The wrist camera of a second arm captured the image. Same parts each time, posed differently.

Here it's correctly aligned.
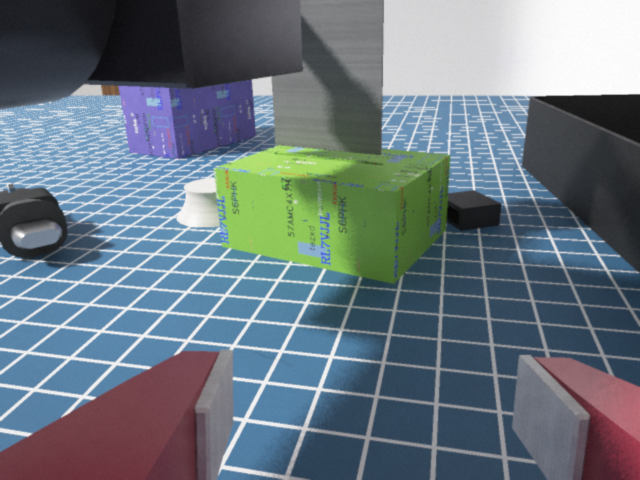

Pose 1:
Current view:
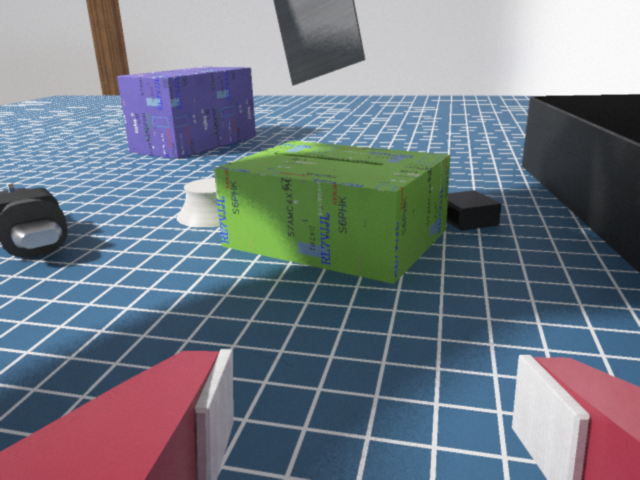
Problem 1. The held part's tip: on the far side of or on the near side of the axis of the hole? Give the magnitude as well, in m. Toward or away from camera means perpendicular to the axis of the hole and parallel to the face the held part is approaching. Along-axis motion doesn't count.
Far side, 0.0045 m
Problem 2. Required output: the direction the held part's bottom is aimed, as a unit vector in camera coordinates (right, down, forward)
[0.21, 0.95, 0.21]

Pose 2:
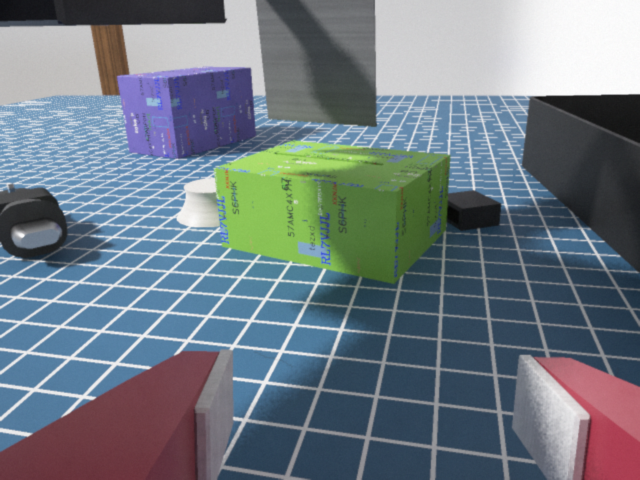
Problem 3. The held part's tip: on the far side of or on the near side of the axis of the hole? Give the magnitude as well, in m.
Far side, 0.0013 m
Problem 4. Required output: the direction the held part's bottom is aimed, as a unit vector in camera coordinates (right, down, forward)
[0.06, 0.89, 0.45]

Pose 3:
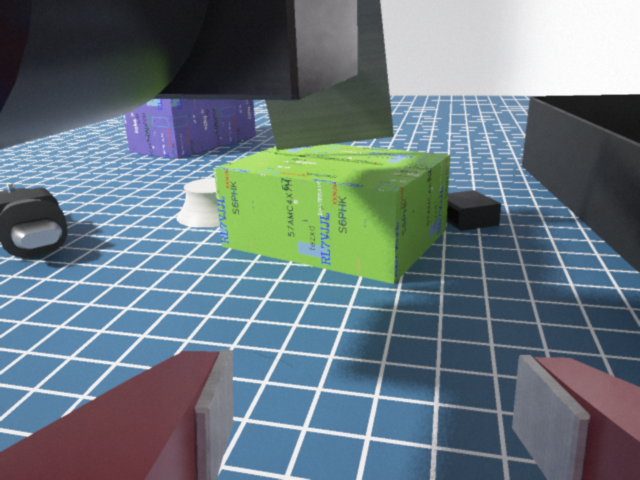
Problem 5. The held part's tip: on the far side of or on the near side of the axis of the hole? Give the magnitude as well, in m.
Far side, 0.0044 m
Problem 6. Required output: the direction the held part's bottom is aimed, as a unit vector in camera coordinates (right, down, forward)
[0.17, 0.83, 0.54]
